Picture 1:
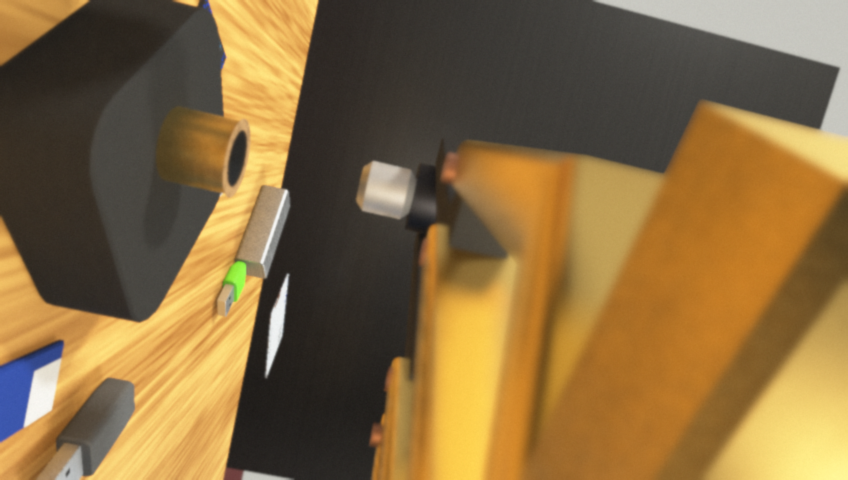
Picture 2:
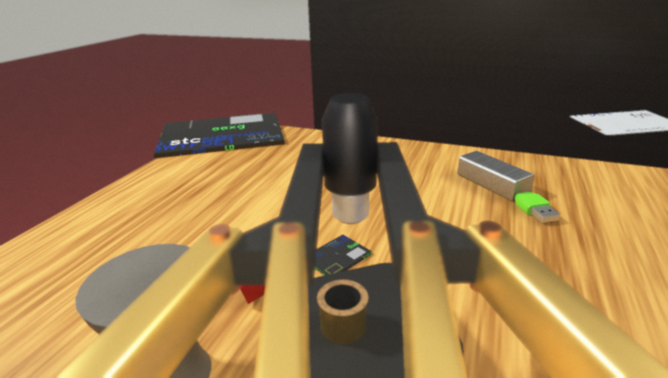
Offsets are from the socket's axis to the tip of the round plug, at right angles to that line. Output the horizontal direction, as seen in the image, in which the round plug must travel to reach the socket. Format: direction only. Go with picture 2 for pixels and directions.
left
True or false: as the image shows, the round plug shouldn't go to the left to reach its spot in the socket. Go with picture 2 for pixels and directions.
False
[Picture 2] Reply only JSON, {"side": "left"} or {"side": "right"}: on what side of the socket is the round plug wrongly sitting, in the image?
{"side": "right"}
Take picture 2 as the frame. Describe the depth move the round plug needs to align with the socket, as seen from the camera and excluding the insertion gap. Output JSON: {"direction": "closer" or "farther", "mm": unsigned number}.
{"direction": "closer", "mm": 9}
